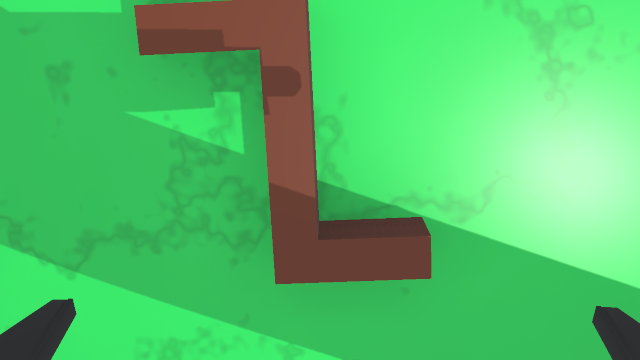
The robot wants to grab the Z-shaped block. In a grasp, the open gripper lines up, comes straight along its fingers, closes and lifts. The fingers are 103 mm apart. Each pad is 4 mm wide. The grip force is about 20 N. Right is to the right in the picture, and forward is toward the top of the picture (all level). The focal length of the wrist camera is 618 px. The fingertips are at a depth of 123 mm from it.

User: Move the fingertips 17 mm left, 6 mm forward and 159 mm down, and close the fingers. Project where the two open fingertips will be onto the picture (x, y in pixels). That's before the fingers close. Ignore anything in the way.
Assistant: [180, 142] and [410, 144]

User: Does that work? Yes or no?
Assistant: Yes

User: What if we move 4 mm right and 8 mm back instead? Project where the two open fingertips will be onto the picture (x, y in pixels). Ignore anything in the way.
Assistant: [97, 343] and [609, 351]
